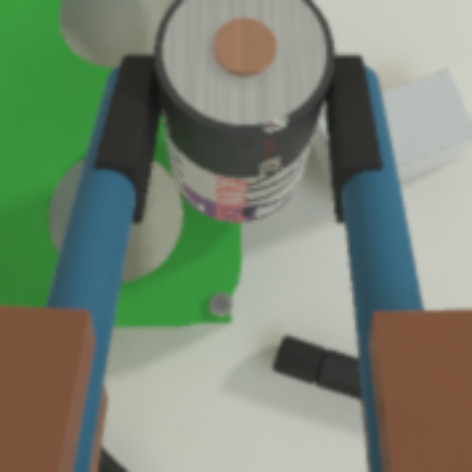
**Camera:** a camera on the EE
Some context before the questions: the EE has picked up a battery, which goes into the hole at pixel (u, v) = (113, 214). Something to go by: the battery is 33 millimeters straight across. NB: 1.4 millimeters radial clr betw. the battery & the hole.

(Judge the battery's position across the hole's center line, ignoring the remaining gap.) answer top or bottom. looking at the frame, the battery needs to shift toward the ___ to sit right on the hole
bottom

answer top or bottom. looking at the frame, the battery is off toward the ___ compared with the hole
top

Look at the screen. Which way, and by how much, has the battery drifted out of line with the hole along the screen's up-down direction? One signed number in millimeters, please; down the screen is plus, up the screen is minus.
-12.2 mm

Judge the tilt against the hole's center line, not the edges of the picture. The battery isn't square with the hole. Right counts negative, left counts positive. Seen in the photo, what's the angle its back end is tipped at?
-3°

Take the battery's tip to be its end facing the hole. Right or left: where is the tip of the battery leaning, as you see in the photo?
left

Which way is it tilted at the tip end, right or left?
left

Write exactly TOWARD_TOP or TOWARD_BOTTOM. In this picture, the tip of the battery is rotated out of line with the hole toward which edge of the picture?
TOWARD_BOTTOM

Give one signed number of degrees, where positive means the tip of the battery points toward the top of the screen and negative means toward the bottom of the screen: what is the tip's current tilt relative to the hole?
-4

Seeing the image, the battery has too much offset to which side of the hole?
The right

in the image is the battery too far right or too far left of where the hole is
too far right
